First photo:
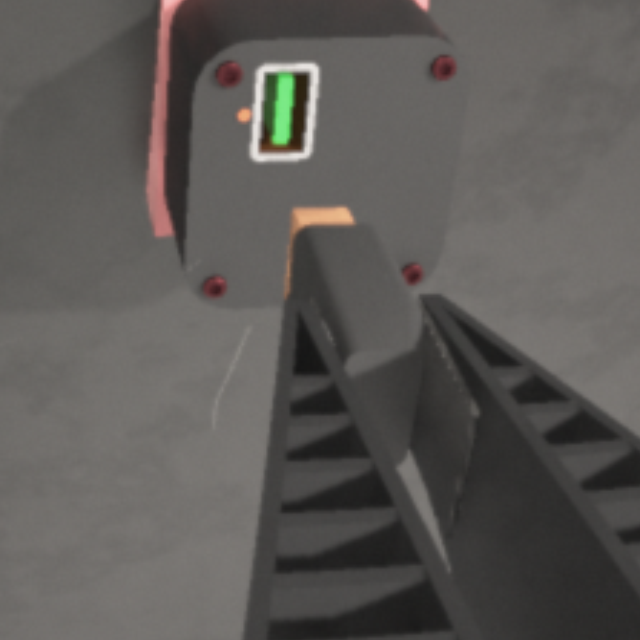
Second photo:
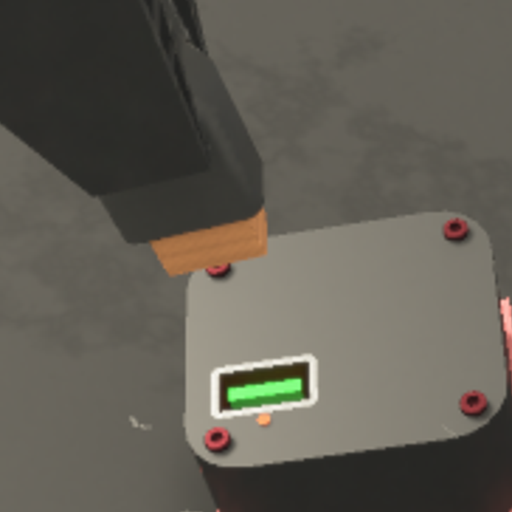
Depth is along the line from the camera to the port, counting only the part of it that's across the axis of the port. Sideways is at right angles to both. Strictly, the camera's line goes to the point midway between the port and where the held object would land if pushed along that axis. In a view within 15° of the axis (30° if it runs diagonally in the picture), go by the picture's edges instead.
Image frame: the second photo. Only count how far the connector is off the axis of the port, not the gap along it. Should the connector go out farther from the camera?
Yes
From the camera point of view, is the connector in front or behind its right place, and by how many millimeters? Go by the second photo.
In front, 4.8 mm
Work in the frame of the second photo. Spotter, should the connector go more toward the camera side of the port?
No
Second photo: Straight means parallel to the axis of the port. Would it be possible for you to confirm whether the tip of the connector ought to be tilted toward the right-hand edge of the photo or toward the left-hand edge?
It ought to be tilted toward the left-hand edge.
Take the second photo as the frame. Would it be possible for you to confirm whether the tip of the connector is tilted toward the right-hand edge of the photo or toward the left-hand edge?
It is tilted toward the right-hand edge.
